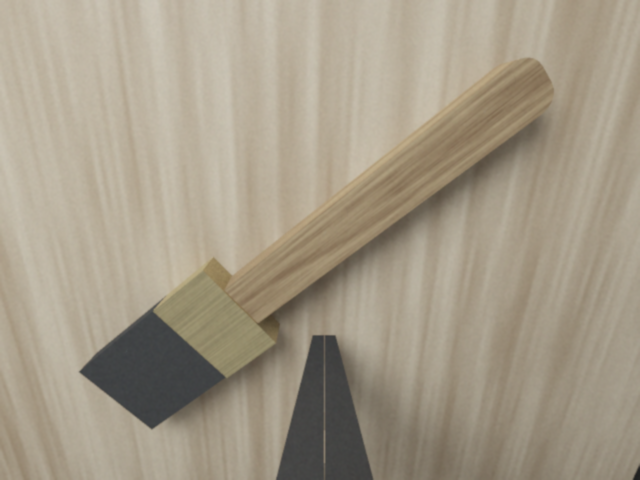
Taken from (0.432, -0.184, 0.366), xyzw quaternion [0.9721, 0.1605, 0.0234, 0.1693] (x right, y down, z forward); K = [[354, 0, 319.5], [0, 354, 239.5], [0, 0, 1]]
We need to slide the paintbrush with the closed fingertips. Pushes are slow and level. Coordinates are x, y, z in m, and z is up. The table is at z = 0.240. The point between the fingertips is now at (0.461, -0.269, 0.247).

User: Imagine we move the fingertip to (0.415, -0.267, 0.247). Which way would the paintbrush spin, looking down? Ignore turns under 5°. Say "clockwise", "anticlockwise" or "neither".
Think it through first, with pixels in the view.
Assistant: The push goes from (324, 350) to (212, 314).
In the view, it goes mostly left.
The center of mass is at (261, 286).
The push's line passes below the center of mass.
Pushing left, below the center of mass, turns it clockwise.
Answer: clockwise
